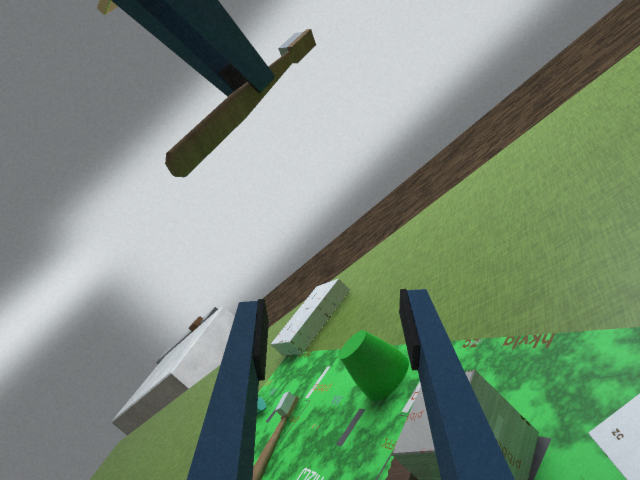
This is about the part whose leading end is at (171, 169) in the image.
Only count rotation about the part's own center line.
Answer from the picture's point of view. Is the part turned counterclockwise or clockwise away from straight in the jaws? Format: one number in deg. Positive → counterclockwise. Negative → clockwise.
-29.9

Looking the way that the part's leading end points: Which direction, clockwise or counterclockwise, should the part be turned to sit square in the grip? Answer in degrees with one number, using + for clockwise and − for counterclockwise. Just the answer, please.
29.9

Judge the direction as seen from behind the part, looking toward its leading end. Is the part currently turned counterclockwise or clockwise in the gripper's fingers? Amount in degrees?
counterclockwise, 29.9°
